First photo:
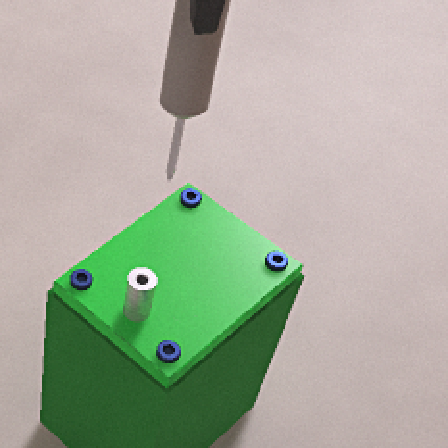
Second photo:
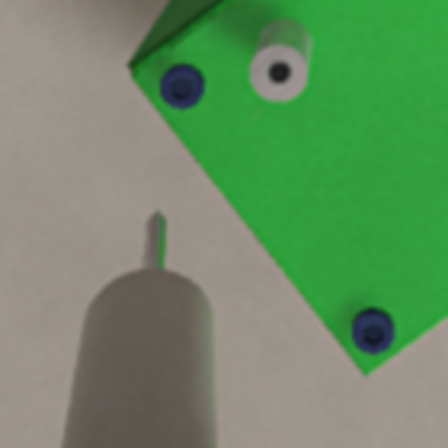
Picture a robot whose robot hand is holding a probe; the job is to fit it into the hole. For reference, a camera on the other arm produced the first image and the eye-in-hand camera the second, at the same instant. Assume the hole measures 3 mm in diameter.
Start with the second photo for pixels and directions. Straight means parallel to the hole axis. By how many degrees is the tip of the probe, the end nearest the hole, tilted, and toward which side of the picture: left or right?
8° to the left

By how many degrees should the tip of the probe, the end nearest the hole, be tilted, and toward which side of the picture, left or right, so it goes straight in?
8° to the right

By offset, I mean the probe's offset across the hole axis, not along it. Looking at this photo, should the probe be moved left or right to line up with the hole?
It should be moved right.
